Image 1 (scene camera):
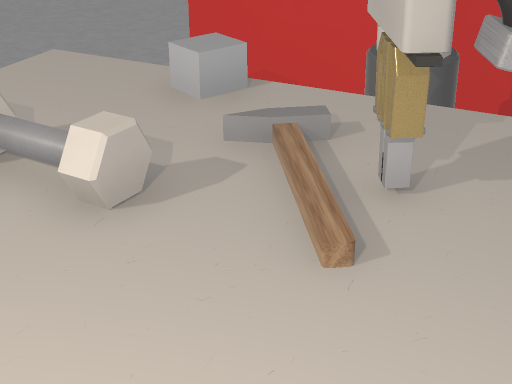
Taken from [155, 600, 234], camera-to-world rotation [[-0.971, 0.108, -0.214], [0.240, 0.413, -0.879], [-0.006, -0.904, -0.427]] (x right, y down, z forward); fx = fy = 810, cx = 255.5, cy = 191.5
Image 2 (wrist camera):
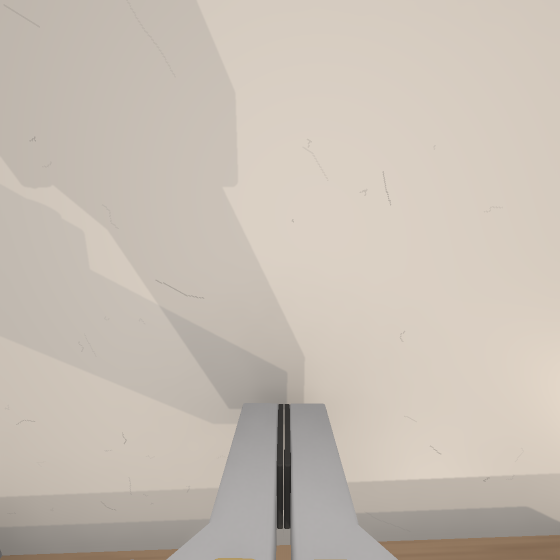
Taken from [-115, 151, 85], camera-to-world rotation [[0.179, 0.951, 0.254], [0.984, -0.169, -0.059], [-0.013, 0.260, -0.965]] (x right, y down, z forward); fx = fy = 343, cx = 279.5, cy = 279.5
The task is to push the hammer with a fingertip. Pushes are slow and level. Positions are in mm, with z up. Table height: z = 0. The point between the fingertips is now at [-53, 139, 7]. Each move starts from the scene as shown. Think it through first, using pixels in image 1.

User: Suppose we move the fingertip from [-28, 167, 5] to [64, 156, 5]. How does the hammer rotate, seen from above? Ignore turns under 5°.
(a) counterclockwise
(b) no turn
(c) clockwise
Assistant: Center of mass: [288, 131]
Path: [372, 204] to [229, 213]
Looking along the push, its line passes 123 mm left of the center of mass.
Pushing on the left turns it clockwise.
Answer: c

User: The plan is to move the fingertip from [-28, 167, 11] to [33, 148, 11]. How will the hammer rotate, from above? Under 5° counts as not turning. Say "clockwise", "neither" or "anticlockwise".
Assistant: Center of mass: [288, 131]
Path: [373, 196] to [274, 194]
Looking along the push, its line passes 115 mm left of the center of mass.
Pushing on the left turns it clockwise.
Answer: clockwise

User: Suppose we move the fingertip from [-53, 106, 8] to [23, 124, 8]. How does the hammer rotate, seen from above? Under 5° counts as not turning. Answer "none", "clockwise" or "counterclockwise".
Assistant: Center of mass: [288, 131]
Path: [375, 161] to [279, 182]
Looking along the push, its line passes 75 mm left of the center of mass.
Pushing on the left turns it clockwise.
Answer: clockwise

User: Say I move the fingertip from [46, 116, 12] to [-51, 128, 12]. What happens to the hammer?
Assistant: Center of mass: [288, 131]
Path: [242, 175] to [384, 167]
Looking along the push, its line passes 82 mm right of the center of mass.
Pushing on the right turns it counterclockwise.
Answer: It slides, and turns counterclockwise by about 40° (seen from above).

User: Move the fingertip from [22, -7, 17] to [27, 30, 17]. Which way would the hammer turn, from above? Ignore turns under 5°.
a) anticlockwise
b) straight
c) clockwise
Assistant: Center of mass: [288, 131]
Path: [236, 107] to [241, 122]
Looking along the push, its line passes 35 mm right of the center of mass.
Pushing on the right turns it counterclockwise.
Answer: a

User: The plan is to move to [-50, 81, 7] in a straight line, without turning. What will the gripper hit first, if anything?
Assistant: Path of the gripper's tip: [393, 181] to [358, 149]
Height above the table: 7 mm to 7 mm
Nothing is in the way.
Answer: Nothing

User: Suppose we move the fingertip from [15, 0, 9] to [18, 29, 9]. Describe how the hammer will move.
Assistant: Center of mass: [288, 131]
Path: [248, 118] to [252, 131]
Looking along the push, its line passes 27 mm right of the center of mass.
Pushing on the right turns it counterclockwise.
Answer: It slides, and turns counterclockwise by about 30° (seen from above).
